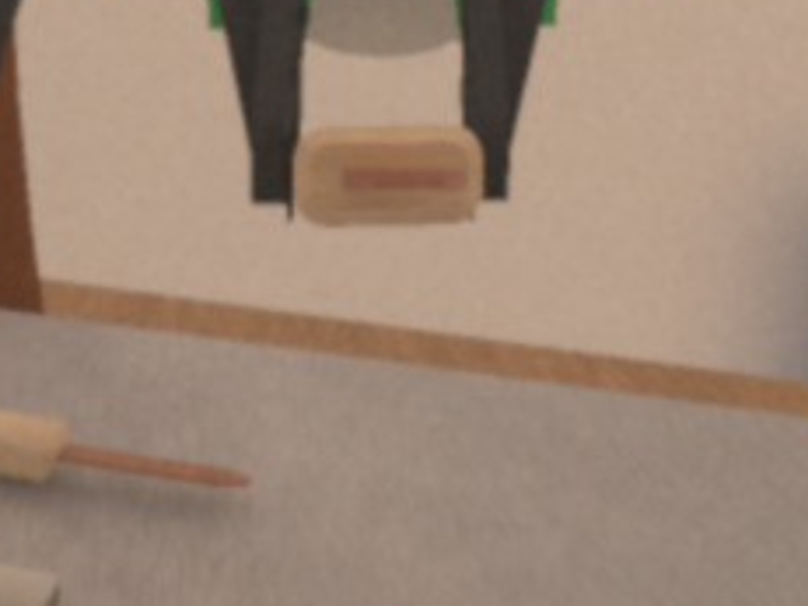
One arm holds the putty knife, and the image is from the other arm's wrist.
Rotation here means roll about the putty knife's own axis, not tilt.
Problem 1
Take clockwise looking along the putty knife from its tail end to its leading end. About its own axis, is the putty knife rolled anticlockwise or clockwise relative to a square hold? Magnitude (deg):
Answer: 0°
